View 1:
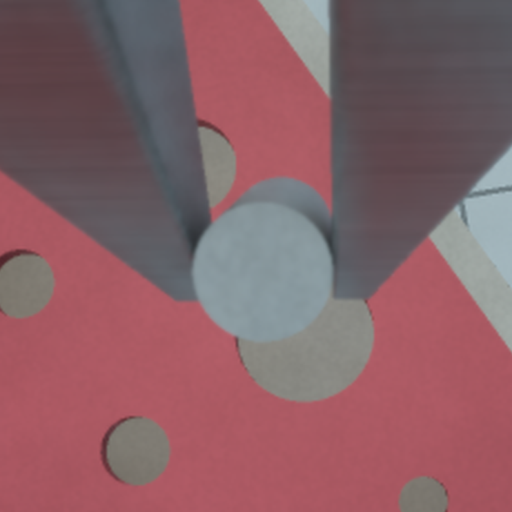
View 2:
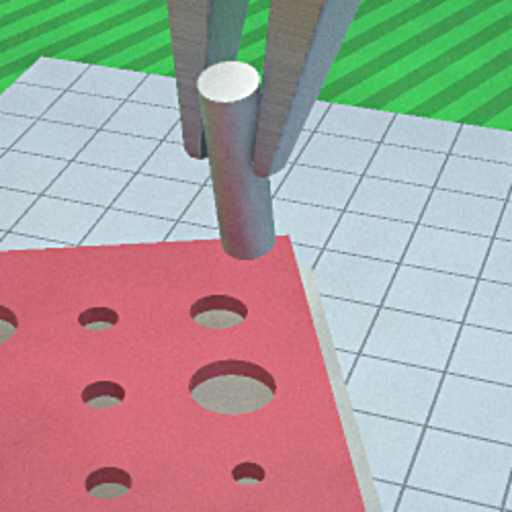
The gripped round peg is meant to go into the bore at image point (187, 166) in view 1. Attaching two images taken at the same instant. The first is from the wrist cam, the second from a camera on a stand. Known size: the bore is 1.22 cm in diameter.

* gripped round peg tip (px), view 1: (281, 228)
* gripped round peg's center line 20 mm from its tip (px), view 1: (273, 248)
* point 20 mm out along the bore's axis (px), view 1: (163, 125)
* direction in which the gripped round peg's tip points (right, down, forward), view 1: [0.01, -0.19, 0.98]
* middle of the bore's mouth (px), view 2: (218, 311)
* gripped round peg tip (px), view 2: (248, 240)
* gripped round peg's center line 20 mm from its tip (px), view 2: (238, 162)
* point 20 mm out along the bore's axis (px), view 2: (219, 230)
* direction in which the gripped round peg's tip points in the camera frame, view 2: [0.12, 0.65, 0.75]
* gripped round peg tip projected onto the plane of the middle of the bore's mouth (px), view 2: (245, 363)
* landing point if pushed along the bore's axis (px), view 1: (295, 270)

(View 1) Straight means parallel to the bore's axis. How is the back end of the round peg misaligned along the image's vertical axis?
Tilted down

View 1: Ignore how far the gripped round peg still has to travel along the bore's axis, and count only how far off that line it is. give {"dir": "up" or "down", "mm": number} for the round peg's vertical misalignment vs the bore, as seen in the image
{"dir": "down", "mm": 13.1}

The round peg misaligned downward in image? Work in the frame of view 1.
Yes

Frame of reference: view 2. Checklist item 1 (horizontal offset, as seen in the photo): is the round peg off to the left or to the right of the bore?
Right

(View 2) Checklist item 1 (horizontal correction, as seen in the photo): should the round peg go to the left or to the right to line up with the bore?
Left
